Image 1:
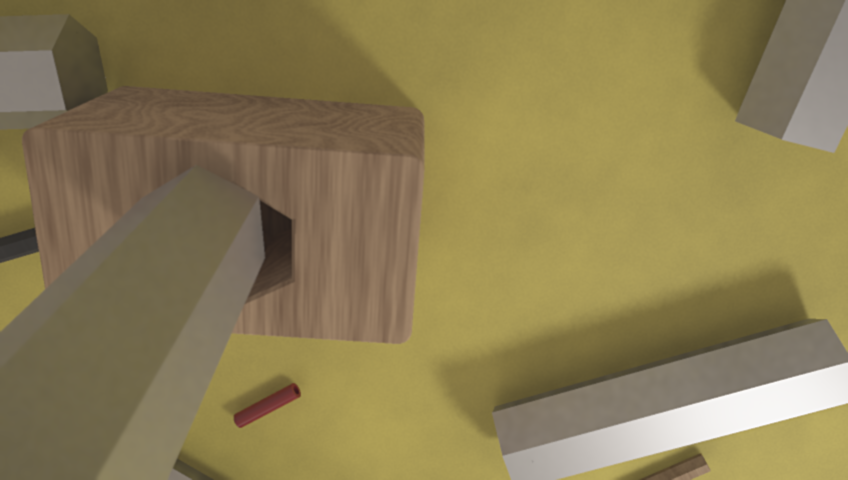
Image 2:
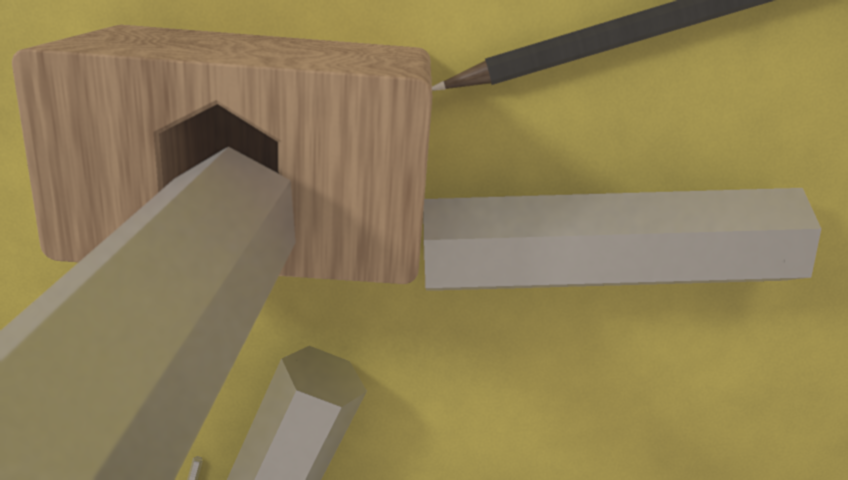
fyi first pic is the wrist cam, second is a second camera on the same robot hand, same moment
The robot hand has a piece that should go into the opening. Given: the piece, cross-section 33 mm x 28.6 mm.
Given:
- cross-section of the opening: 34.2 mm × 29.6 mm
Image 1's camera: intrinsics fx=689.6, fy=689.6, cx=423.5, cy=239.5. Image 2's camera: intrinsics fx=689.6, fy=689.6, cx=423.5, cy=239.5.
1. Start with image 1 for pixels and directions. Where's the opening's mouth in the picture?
[235, 246]
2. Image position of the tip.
[204, 228]
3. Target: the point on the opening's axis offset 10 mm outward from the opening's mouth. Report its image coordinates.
[225, 262]
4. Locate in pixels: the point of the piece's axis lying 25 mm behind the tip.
[174, 270]
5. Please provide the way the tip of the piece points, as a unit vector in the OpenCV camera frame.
[-0.04, -0.38, 0.92]
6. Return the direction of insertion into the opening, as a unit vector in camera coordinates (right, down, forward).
[0.00, -0.39, 0.92]
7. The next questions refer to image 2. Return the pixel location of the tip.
[235, 211]
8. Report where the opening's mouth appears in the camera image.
[219, 171]
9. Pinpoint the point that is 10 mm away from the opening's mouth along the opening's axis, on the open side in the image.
[207, 184]
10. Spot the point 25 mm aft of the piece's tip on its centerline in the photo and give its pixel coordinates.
[202, 253]
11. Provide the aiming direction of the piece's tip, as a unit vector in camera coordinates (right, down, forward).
[0.04, -0.40, 0.91]
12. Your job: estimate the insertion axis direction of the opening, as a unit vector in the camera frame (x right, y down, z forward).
[0.00, -0.39, 0.92]
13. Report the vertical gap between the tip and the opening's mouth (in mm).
6.9
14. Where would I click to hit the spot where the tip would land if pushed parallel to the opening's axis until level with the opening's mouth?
[242, 201]
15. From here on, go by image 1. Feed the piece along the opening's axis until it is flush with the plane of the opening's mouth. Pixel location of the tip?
[212, 218]
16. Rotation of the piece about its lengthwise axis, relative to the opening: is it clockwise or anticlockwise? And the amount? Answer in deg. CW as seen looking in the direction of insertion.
4° anticlockwise
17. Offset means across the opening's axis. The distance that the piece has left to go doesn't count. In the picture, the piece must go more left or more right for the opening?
More right
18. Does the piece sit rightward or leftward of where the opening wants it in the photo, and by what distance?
Leftward, 5.1 mm
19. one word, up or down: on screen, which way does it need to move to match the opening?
down
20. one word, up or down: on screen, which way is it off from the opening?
up
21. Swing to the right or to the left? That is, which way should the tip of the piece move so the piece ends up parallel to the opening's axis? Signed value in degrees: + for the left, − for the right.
-2
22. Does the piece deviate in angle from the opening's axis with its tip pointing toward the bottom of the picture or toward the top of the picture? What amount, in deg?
1° down
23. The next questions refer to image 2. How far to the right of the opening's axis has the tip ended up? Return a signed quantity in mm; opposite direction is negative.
5.1
